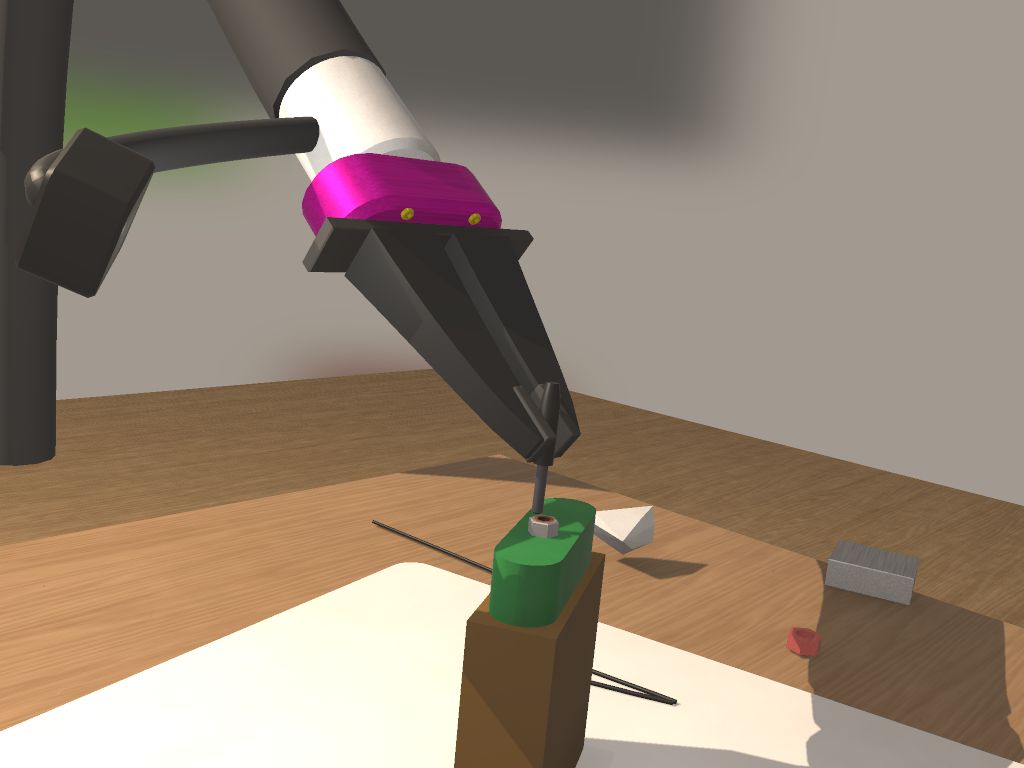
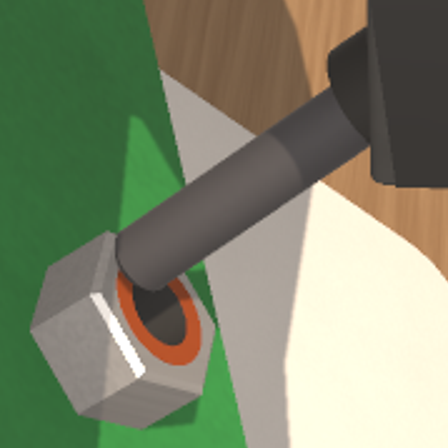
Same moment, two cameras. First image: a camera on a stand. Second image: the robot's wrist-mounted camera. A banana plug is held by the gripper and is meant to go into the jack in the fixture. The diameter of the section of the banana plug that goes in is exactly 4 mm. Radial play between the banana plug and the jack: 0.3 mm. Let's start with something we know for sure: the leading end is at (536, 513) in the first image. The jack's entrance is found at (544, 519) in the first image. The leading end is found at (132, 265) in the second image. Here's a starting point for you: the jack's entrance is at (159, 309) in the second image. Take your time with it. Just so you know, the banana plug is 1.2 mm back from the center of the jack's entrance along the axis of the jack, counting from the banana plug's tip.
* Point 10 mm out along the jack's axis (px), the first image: (546, 491)
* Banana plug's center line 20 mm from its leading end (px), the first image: (543, 458)
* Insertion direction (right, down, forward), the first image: [-0.09, 0.98, 0.18]
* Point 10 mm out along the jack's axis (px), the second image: (289, 232)
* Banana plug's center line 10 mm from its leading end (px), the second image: (262, 176)
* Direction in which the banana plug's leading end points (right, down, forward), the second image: [-0.77, 0.54, 0.34]
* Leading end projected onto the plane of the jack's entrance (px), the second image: (117, 274)
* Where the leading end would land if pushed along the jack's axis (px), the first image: (536, 516)
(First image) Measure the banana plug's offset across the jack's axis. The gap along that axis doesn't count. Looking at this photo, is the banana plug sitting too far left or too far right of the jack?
It's sitting too far left.
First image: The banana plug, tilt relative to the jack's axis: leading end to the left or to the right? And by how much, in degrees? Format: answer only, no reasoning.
1 degree left
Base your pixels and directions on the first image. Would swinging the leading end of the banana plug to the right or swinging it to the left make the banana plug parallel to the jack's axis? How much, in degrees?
1 degree right
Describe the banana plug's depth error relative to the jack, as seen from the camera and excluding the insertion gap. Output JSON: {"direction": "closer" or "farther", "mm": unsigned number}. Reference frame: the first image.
{"direction": "farther", "mm": 2.2}
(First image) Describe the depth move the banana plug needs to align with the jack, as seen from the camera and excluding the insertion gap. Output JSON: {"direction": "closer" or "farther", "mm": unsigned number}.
{"direction": "closer", "mm": 2.2}
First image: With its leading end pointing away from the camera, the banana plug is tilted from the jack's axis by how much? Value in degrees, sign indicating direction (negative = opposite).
-3
